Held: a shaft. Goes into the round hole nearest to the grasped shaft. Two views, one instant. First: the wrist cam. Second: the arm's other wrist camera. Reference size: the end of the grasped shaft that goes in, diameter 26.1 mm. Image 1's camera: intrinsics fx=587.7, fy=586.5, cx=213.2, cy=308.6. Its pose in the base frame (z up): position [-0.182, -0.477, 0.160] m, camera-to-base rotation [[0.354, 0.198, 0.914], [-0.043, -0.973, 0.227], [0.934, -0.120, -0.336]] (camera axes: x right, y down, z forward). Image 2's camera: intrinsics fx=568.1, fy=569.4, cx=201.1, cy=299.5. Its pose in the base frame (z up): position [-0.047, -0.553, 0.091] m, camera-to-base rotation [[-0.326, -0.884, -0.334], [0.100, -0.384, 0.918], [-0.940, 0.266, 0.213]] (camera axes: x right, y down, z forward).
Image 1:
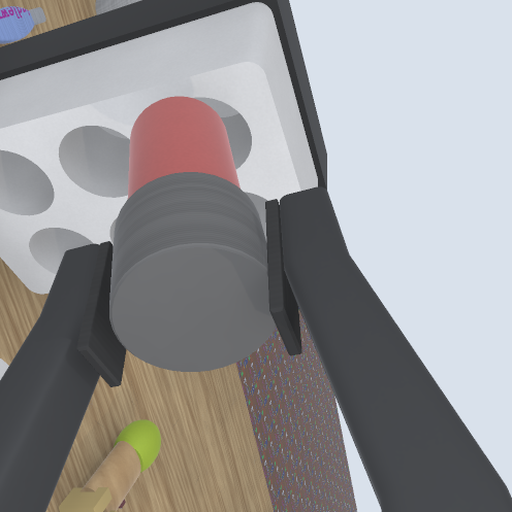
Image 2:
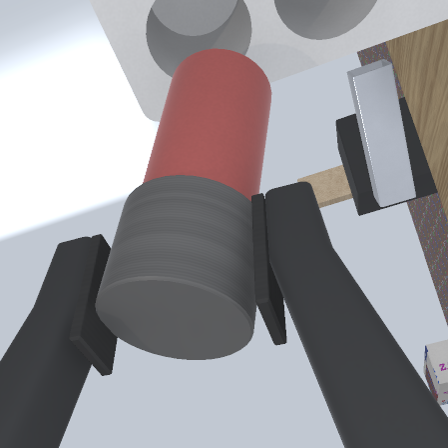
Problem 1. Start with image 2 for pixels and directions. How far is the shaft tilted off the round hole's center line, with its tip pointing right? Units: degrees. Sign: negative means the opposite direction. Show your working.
Tip at x=221, y=89
50 mm back along its center line: x=190, y=242
If it were straight, that would be at x=241, y=212
The difference has a component of 56.1 px left
At about 4.87 px/mm, that's 56.1 / 4.87 = 11.5 mm
Its back end leans asin(11.5 / 50) = 13° that way, so its tip points right
Answer: 13
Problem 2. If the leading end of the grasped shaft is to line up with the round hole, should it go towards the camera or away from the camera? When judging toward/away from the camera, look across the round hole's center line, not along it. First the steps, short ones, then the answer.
Image 2: tip at x=221, y=89, round hole at x=199, y=33
Image 1: tip at x=178, y=141, round hole at x=204, y=139
Let g be the gap along the axis, d the offset away from image 2's camera, and s the offset to the right in image 2
s ≈ 3.8 mm
In image 2 it looks 13.7 mm out along the axis: 0.39 g + 0.92 d - 0.03 s = 13.7
In image 1 it looks 1.9 mm out along the axis: 0.6 g - 0.76 d + 0.27 s = 1.9
Solving: g = 13.3 mm, d = 9.4 mm
Answer: towards
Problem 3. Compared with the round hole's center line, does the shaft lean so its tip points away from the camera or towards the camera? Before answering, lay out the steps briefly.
Tip at x=221, y=89
50 mm back along its center line: x=190, y=242
If it were straight, that would be at x=241, y=212
The difference has a component of 27.5 px away from the camera
At about 3.73 px/mm, that's 27.5 / 3.73 = 7.4 mm
Its back end leans asin(7.4 / 50) = 9° that way, so its tip points towards the camera
Answer: towards
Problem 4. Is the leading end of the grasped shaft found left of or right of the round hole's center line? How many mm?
3.8 mm right
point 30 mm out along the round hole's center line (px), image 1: x=190, y=209
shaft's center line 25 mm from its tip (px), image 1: x=183, y=188
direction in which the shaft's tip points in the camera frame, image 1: [-0.09, -0.66, 0.74]
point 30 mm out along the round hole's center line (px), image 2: x=205, y=90
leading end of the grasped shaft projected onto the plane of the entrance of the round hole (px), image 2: x=217, y=66
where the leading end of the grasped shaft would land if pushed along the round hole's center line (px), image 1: x=186, y=112
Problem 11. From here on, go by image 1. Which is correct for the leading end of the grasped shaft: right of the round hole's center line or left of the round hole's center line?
left
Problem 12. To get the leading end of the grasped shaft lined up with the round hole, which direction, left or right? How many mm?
6.9 mm right
